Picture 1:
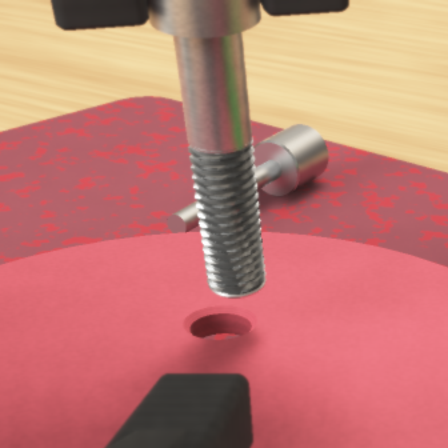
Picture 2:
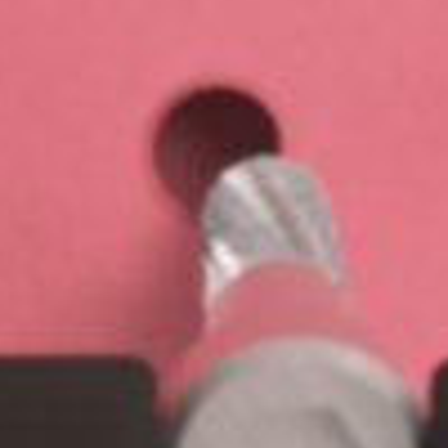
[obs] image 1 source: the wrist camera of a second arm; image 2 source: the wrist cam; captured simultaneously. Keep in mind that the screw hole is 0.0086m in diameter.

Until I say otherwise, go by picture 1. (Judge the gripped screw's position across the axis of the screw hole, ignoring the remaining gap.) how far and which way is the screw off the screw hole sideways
2.7 mm right
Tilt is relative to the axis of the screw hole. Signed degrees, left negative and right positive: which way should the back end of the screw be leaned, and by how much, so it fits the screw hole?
+2°
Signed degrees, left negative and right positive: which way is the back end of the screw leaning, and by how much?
-2°
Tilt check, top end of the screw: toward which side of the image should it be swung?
Right
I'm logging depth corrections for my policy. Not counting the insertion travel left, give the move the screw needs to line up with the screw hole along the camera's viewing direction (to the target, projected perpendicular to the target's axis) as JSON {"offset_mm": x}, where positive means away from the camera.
{"offset_mm": 2.8}
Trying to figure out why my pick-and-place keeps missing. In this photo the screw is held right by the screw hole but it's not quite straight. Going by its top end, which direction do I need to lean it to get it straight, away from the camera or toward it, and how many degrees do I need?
Away from the camera, 7°
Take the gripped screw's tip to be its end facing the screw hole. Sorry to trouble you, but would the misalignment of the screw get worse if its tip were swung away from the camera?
Yes
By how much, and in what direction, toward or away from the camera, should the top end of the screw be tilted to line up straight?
7° away from the camera
